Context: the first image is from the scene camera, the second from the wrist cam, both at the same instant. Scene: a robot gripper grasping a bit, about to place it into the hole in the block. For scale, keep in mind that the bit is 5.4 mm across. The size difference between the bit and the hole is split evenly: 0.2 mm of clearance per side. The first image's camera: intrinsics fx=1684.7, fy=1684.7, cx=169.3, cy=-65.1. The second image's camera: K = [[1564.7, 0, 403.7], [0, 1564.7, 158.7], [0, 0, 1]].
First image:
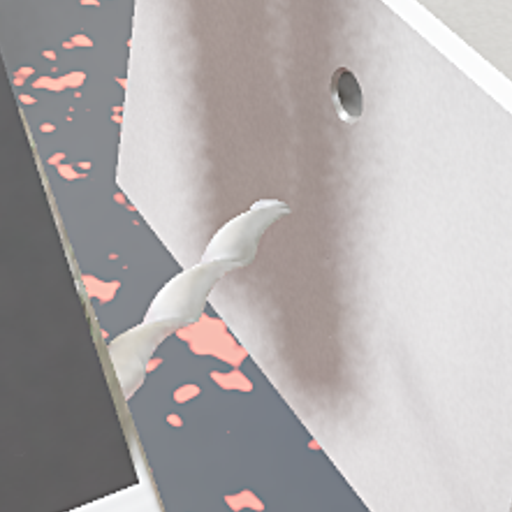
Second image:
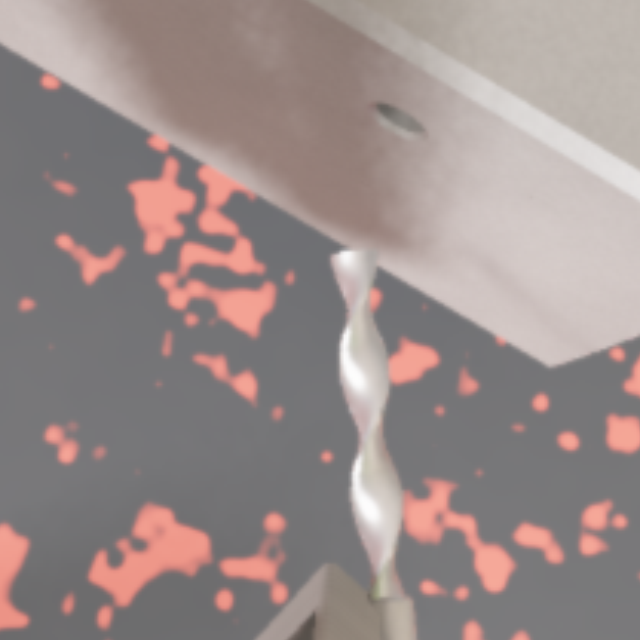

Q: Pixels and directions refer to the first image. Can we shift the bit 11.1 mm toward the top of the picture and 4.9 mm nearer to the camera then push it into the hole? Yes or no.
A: No. Tilt the bit's back end 18 deg toward the top of the picture and 28 deg further from the camera, pivoting on its leading end. Then make that move, and push it straight in.
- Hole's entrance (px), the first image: (346, 95)
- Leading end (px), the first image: (271, 208)
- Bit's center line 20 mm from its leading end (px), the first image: (195, 289)
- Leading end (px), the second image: (354, 253)
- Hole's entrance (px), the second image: (398, 122)
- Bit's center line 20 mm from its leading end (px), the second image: (371, 440)
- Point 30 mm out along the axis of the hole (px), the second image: (255, 375)
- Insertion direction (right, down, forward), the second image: [0.46, -0.82, 0.33]
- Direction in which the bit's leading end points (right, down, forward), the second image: [-0.10, -0.95, 0.30]
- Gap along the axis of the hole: 11.2 mm
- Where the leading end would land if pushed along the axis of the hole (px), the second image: (402, 167)
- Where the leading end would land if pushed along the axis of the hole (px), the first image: (348, 189)
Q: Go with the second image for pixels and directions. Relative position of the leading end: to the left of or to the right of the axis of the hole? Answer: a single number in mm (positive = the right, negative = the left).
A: 2.7
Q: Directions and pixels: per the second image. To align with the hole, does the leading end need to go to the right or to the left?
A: Left
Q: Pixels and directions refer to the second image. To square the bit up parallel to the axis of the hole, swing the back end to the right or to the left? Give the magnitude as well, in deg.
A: 33 deg left
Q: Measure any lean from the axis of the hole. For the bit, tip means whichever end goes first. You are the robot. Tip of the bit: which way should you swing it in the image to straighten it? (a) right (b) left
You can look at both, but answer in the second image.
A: a
